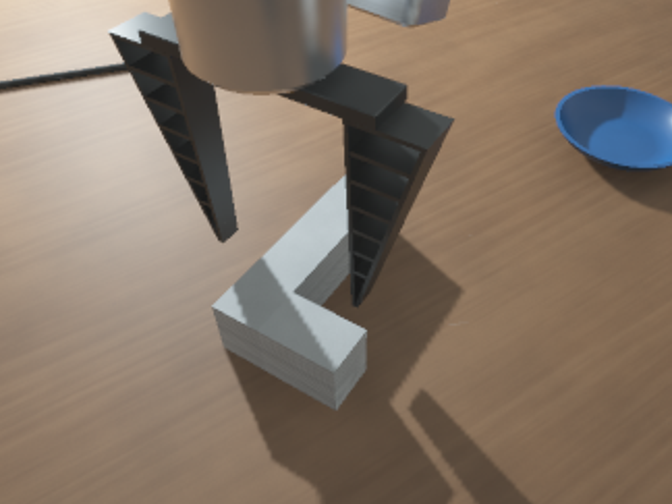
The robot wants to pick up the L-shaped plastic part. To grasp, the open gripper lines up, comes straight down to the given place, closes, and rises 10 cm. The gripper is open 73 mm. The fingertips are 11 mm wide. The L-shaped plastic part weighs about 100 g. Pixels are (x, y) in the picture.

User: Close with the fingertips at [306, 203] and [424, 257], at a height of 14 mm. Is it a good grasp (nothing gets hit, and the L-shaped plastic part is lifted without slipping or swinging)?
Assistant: Yes.
